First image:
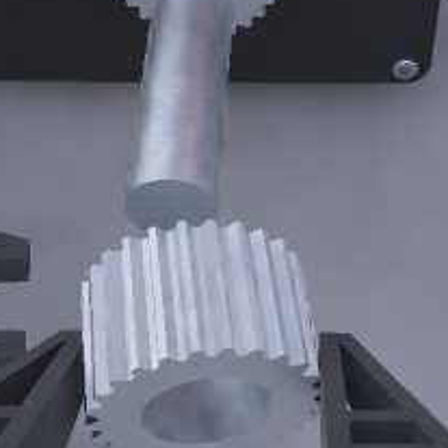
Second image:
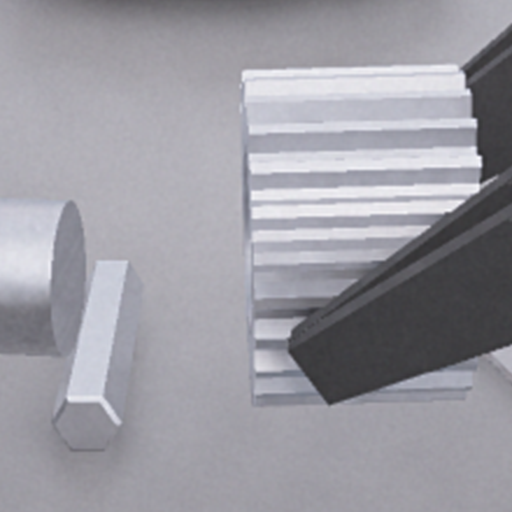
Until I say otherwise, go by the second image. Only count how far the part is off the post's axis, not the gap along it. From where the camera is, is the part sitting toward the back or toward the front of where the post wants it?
back
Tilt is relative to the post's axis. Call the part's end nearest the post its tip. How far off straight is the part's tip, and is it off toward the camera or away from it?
9°, toward the camera
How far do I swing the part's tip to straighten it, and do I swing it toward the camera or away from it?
9°, away from the camera
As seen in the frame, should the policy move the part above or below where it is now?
Below
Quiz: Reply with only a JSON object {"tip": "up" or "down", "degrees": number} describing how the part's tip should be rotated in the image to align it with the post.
{"tip": "up", "degrees": 4}
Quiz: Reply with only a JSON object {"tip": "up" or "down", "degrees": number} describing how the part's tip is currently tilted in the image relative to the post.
{"tip": "down", "degrees": 4}
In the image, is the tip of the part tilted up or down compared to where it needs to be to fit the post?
down
